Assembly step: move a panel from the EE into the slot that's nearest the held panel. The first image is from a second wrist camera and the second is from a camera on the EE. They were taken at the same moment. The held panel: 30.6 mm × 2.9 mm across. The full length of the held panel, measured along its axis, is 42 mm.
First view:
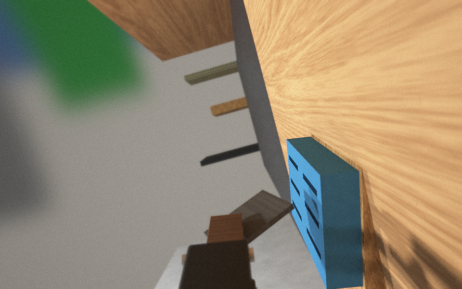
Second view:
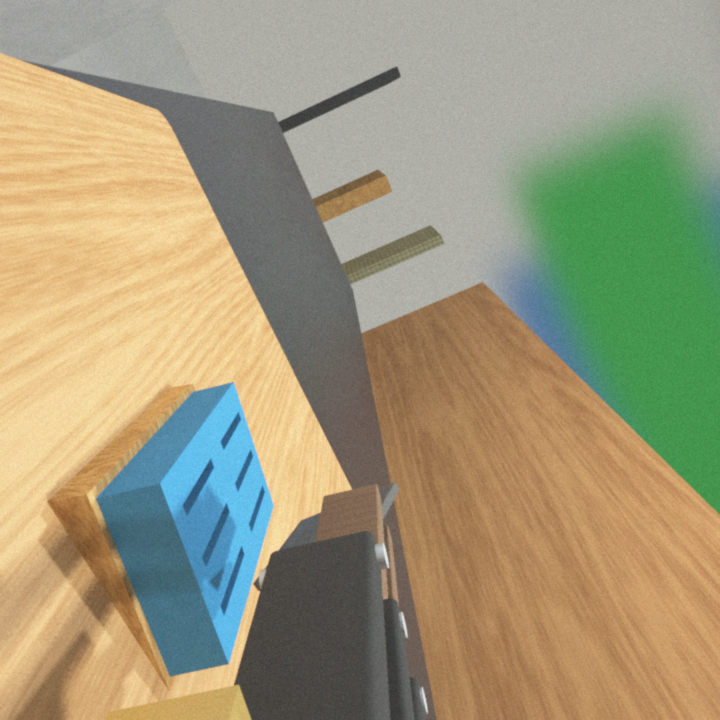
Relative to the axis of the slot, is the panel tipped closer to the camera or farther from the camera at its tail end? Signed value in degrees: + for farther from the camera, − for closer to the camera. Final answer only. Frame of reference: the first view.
-16
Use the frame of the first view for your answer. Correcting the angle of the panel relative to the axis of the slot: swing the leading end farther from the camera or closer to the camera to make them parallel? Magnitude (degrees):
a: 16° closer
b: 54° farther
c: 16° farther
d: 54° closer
a
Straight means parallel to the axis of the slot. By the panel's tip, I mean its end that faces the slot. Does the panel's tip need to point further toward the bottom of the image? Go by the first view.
Yes
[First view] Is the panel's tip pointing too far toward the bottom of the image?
No
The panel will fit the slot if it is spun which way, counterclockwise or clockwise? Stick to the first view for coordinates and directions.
counterclockwise
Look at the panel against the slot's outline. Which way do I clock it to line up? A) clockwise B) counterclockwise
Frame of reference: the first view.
B
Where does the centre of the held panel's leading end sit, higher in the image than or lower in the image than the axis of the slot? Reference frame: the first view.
Lower
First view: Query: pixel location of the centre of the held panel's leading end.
(277, 198)
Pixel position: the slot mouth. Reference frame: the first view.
(309, 183)
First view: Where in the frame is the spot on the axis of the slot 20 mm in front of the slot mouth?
(272, 187)
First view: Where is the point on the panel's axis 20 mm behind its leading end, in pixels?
(248, 219)
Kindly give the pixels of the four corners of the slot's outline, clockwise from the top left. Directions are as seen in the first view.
(302, 172), (316, 190), (317, 197), (303, 178)
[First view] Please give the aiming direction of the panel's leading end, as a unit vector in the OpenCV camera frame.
[0.81, -0.51, 0.29]
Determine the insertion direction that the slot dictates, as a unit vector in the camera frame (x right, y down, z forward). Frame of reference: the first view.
[0.99, -0.11, -0.03]
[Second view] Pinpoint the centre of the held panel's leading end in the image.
(280, 553)
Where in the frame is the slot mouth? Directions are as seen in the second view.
(233, 578)
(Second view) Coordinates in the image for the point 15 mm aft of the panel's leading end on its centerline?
(313, 541)
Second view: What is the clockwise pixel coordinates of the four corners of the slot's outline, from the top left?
(241, 545), (244, 554), (224, 616), (220, 606)
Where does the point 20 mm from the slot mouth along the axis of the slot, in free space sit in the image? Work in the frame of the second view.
(291, 564)
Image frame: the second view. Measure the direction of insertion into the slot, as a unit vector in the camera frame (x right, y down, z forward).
[-0.97, 0.24, 0.06]
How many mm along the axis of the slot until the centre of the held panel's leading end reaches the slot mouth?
18.1 mm
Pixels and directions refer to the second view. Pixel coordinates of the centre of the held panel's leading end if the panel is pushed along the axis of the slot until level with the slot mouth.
(227, 565)
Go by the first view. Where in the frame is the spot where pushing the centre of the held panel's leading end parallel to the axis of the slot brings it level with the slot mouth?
(310, 194)
